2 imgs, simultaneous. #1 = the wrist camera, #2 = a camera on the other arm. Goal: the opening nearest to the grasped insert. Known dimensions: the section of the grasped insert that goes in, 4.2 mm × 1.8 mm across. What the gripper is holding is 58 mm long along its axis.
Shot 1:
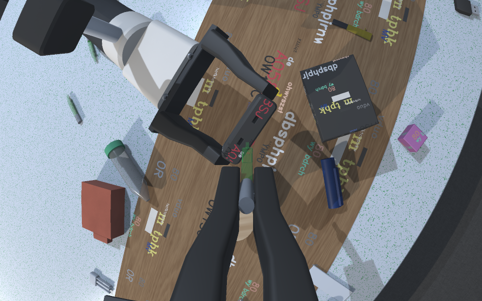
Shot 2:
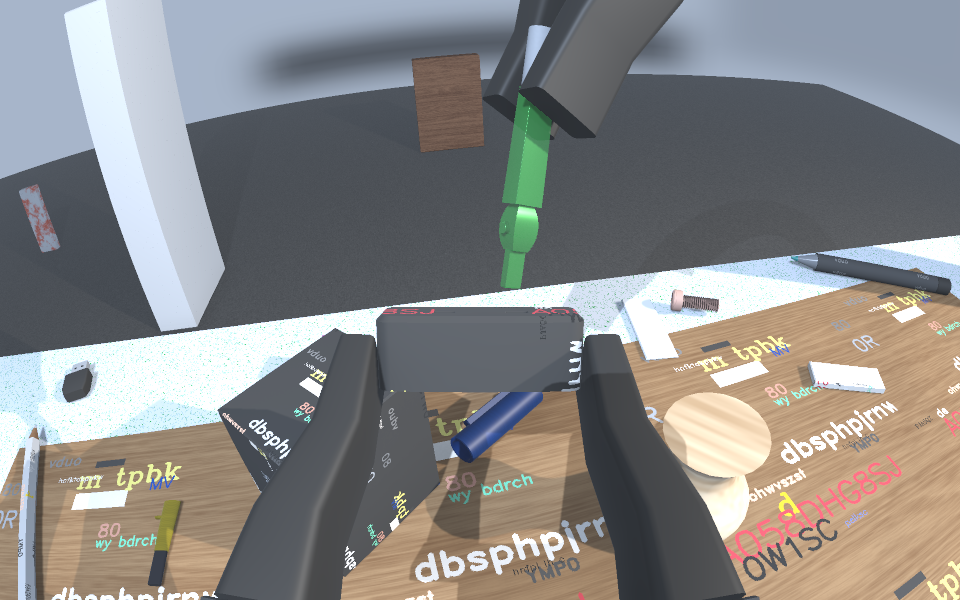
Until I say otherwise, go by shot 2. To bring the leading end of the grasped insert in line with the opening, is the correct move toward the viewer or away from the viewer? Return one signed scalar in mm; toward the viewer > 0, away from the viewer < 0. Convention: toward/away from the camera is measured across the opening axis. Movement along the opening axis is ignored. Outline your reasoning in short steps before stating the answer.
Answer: Shot 2: leading end at (510, 287), opening at (516, 311)
Shot 1: leading end at (247, 145), opening at (240, 141)
Let g be the gap along the axis, d the offset away from shot 2's camera, and s the offset to the right in shot 2
s ≈ -1.4 mm
In shot 2 it looks 5.3 mm out along the axis: 0.98 g + 0.19 d = 5.3
In shot 1 it looks 3.6 mm across the axis (right is positive): 0.73 d - 0.69 s = 3.6
Solving: g = 4.7 mm, d = 3.6 mm
=> 3.6
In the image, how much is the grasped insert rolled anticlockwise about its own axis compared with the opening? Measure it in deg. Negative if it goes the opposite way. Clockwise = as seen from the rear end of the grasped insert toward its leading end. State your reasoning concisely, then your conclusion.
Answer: Across its leading end, its midline runs from (502, 287) to (517, 287)
Matched to the opening, that would run from (500, 286) to (519, 288)
So it's rolled about 33° anticlockwise
=> 33
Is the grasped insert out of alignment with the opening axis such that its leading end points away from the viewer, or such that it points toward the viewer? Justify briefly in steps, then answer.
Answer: If it were straight, the grasped insert would be seen about 81° from end-on
It's seen about 83° from end-on
Its rear end leans 83 - 81 = 2° away from the viewer, so its leading end points toward the viewer
=> toward
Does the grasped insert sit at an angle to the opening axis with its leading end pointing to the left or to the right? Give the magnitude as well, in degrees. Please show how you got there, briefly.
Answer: Leading end at (510, 287)
50 mm back along its center line: (540, 62)
If it were straight, that would be at (510, 58)
The difference has a component of 30.3 px to the right
At about 4.61 px/mm, that's 30.3 / 4.61 = 6.6 mm
Its rear end leans asin(6.6 / 50) = 8° that way, so its leading end points to the left
=> left, 8 degrees
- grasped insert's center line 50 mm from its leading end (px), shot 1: (246, 194)
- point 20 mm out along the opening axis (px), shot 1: (241, 151)
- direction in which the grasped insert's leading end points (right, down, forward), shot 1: [0.03, -0.40, 0.92]
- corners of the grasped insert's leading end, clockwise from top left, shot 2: (500, 286), (515, 287), (520, 288), (505, 287)
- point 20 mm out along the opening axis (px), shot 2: (517, 216)
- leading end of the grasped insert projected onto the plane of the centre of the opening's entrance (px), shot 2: (510, 308)
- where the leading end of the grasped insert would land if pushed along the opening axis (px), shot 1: (246, 143)
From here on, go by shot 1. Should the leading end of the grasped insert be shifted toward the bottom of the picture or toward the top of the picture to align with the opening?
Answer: up
